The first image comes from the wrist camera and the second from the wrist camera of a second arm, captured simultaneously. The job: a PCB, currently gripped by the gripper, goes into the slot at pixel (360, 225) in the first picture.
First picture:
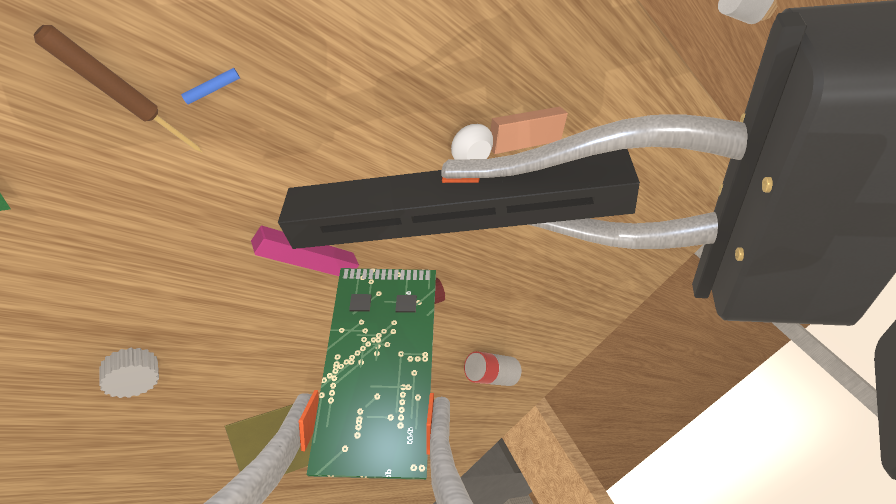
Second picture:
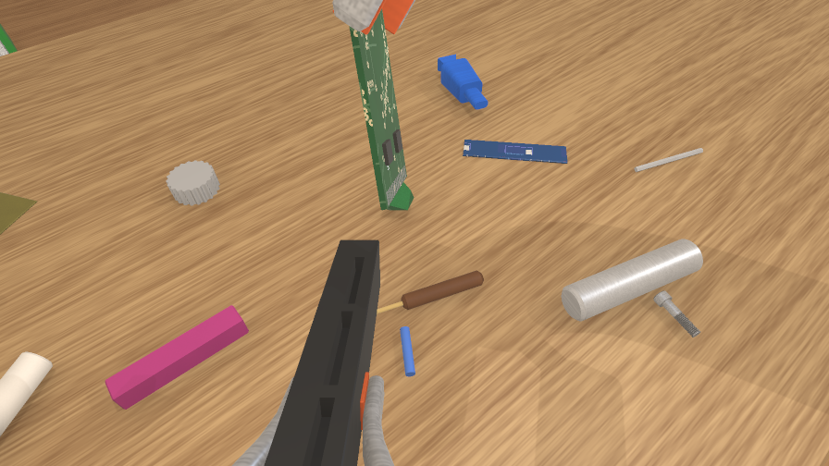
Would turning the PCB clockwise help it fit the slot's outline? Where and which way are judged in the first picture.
No.

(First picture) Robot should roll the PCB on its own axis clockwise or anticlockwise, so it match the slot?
anticlockwise

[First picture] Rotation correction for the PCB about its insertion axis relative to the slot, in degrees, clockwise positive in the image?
-8

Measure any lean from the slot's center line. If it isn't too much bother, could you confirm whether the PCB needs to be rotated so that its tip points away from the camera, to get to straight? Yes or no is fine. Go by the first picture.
Yes

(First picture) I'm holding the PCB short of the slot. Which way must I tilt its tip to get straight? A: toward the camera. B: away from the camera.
B

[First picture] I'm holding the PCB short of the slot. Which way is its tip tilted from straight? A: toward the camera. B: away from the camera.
A

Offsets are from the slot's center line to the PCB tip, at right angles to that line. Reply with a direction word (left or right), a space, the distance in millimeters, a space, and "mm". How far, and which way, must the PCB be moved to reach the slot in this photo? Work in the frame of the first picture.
left 11.7 mm

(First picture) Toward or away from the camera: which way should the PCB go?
Away from the camera
